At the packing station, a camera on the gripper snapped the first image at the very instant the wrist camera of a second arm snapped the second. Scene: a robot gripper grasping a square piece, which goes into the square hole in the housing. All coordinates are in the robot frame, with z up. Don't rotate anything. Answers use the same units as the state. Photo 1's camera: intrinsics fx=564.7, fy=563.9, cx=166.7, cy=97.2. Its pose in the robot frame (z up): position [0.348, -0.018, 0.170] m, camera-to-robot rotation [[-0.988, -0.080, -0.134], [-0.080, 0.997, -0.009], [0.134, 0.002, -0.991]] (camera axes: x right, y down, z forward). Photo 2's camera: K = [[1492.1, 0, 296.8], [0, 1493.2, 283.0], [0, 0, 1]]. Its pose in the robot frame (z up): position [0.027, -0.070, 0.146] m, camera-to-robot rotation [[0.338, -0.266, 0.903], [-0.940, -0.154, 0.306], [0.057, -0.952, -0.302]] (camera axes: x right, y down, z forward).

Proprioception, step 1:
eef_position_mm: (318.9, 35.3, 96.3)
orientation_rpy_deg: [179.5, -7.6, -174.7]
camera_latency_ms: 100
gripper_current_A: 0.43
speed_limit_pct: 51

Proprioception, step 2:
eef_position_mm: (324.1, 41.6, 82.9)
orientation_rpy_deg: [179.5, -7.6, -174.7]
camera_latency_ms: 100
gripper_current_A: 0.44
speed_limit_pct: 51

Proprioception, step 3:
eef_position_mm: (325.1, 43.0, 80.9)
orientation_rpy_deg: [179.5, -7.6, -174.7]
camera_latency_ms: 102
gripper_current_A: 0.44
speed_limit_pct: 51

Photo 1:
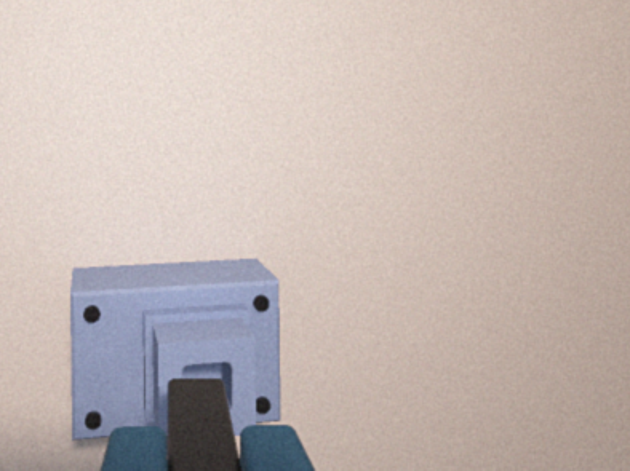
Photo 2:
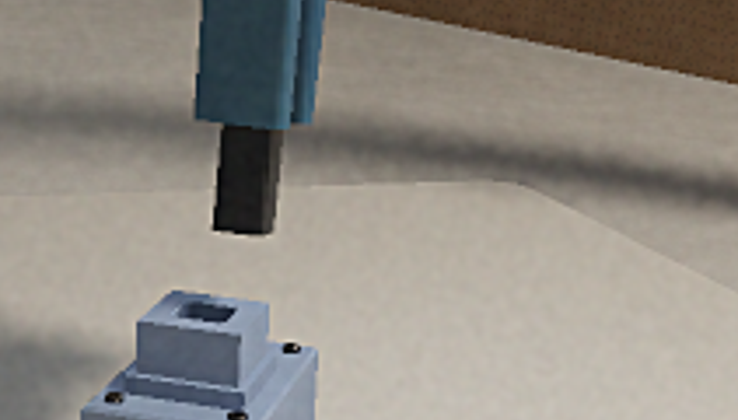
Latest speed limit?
51%

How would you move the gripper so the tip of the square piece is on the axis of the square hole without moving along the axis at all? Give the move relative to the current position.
(-6.6, 5.5, 0.0)

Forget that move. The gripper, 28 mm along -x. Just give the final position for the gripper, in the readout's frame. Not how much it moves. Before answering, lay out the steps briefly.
Now at (325.1, 43.0, 80.9)
Move by (-28.0, 0.0, 0.0)
x: 325.1 - 28.0 = 297.1
y: 43.0 + 0.0 = 43.0
z: 80.9 + 0.0 = 80.9
Final answer: (297.1, 43.0, 80.9)

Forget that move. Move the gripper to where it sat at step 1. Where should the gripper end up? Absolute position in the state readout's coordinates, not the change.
(318.9, 35.3, 96.3)
